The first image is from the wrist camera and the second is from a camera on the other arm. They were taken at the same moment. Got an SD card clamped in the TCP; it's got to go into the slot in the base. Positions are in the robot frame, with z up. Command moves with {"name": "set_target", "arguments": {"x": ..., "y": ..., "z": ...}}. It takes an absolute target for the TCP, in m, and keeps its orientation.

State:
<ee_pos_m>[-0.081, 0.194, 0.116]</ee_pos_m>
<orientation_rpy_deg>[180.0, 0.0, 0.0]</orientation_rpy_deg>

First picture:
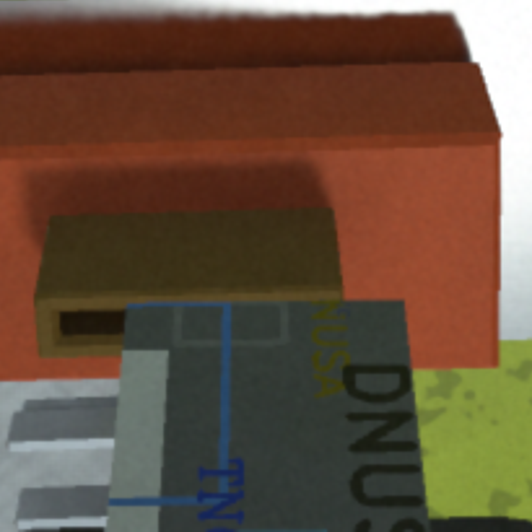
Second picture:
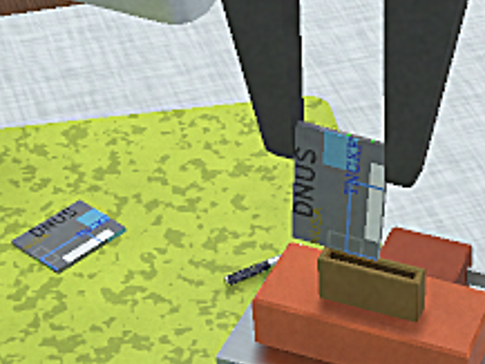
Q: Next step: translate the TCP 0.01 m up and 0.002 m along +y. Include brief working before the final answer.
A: Now at [-0.081, 0.194, 0.116]
Move by [0.000, 0.002, 0.010]
x: -0.081 + 0.000 = -0.081
y: 0.194 + 0.002 = 0.196
z: 0.116 + 0.010 = 0.126
Answer: {"name": "set_target", "arguments": {"x": -0.081, "y": 0.196, "z": 0.126}}
